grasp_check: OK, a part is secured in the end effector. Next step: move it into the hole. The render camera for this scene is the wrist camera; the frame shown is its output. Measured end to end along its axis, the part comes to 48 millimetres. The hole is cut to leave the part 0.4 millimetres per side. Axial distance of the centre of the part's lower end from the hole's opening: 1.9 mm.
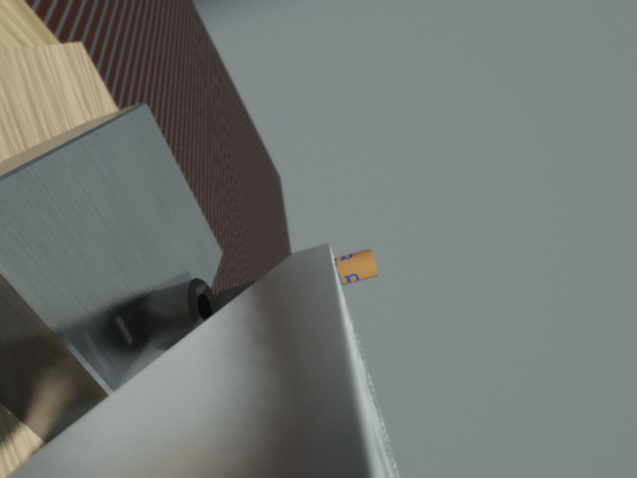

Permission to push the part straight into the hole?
Yes. It's lined up and straight, so guide it straight in.

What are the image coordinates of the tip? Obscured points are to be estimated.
(211, 305)

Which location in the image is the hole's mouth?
(205, 307)

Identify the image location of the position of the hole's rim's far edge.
(211, 306)

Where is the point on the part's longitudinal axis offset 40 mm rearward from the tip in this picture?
(347, 269)

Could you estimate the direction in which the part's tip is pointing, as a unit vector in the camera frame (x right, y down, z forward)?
[-0.96, 0.27, 0.12]

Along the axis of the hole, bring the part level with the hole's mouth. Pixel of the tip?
(204, 307)

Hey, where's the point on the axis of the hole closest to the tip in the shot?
(211, 305)

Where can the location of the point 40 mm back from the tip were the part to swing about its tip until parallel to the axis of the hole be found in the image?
(347, 269)
